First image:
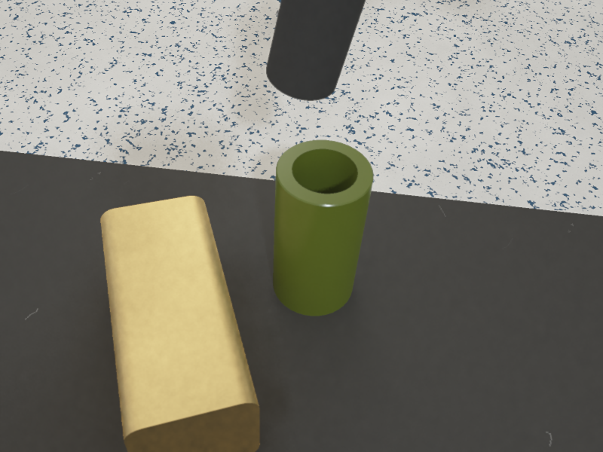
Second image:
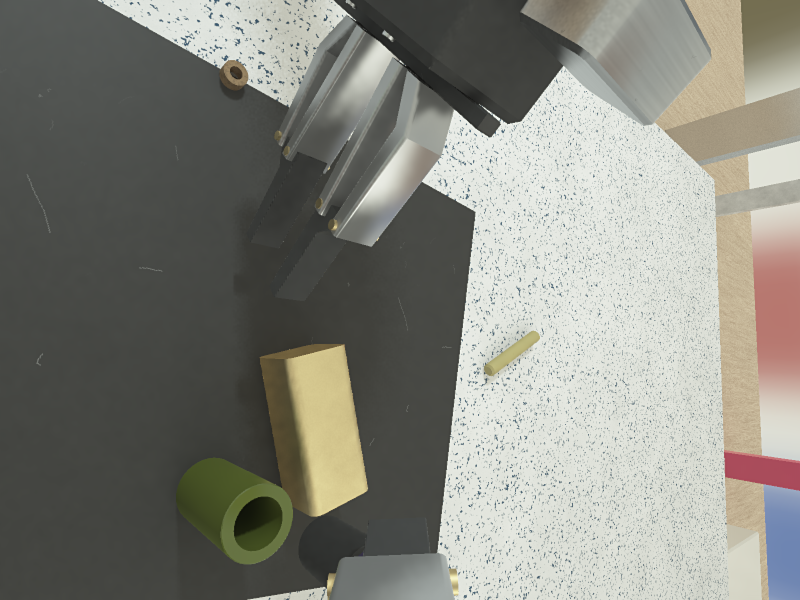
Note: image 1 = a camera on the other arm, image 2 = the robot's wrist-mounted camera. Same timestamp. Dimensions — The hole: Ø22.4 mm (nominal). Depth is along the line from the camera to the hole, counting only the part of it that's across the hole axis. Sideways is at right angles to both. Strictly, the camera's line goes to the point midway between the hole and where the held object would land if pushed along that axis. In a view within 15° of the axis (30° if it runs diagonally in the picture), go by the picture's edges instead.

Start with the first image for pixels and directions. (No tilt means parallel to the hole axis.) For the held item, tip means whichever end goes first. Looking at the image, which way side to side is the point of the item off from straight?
Left
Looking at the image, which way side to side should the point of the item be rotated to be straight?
Right
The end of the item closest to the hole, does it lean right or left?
It leans left.
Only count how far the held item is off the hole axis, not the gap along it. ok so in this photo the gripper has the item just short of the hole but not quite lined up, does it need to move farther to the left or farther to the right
farther to the right
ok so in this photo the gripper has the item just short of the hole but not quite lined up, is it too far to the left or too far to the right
too far to the left
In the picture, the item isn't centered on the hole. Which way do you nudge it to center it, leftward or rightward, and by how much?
Rightward, 9.8 mm
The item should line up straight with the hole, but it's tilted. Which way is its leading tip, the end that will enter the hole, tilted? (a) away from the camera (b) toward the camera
a
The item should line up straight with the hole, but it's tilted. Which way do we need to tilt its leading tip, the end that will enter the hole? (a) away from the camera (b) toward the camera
b
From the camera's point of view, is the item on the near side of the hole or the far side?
The near side.
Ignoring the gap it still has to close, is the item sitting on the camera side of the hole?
Yes
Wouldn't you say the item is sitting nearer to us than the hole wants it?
Yes
